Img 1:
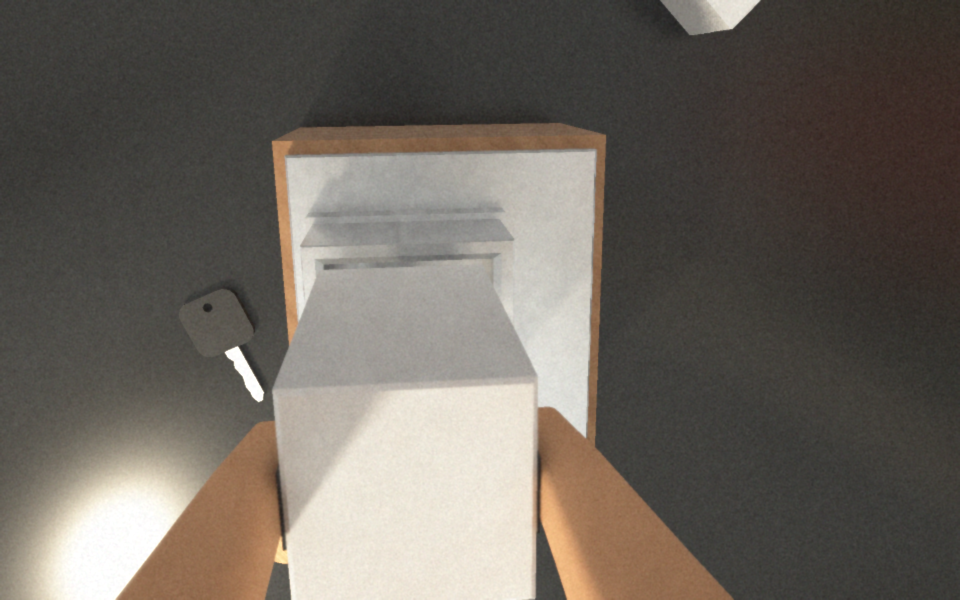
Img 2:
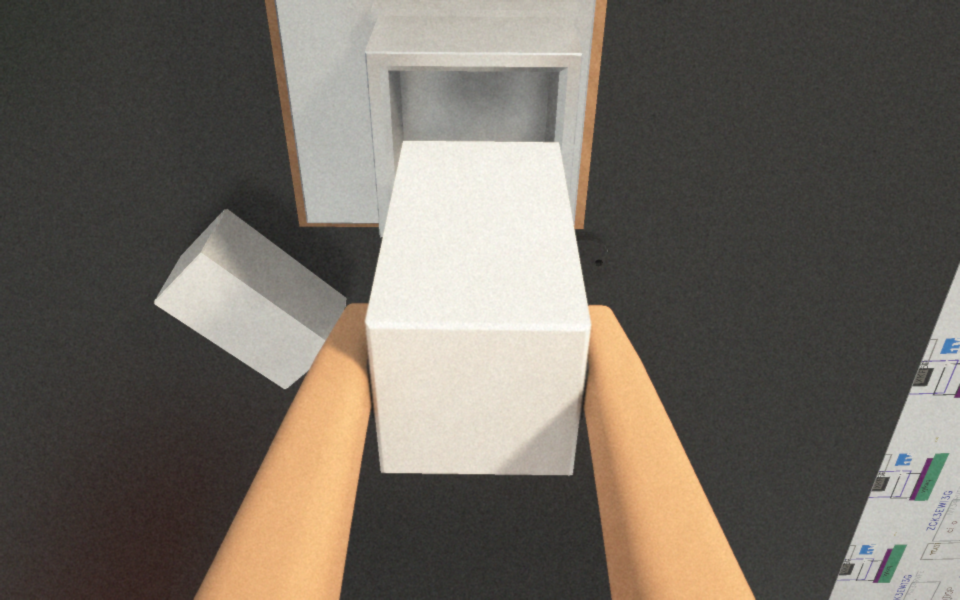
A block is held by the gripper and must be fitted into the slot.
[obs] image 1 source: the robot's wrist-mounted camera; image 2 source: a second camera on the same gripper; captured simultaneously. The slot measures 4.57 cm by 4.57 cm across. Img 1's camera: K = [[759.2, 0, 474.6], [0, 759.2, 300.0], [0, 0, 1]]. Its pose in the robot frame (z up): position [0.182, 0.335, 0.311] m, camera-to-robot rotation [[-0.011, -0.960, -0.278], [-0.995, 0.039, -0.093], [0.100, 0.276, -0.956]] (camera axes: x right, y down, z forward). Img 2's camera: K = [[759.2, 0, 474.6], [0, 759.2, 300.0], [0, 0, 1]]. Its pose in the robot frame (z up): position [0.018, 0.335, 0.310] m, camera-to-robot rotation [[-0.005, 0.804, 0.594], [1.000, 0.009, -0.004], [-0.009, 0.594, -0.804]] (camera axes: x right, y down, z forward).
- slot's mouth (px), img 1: (412, 344)
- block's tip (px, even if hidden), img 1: (404, 342)
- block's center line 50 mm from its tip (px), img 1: (408, 430)
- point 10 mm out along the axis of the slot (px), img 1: (413, 356)
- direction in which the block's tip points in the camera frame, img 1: [-0.10, -0.27, 0.96]
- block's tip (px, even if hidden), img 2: (480, 208)
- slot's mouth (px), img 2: (473, 153)
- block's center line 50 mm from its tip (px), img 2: (478, 323)
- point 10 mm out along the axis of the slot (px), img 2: (472, 169)
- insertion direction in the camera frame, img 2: [0.01, -0.59, 0.80]
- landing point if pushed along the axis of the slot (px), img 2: (480, 175)
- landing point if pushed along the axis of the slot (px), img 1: (403, 320)
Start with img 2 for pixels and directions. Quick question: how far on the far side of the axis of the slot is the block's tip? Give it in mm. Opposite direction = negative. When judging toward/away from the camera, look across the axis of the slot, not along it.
7
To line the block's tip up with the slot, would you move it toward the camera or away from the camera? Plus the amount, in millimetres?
toward, 7 mm
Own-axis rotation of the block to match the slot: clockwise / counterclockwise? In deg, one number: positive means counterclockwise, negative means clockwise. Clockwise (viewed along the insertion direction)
0
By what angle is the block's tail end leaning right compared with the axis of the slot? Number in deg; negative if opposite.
0
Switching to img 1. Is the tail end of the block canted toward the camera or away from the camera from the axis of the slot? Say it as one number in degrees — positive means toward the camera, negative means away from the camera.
0
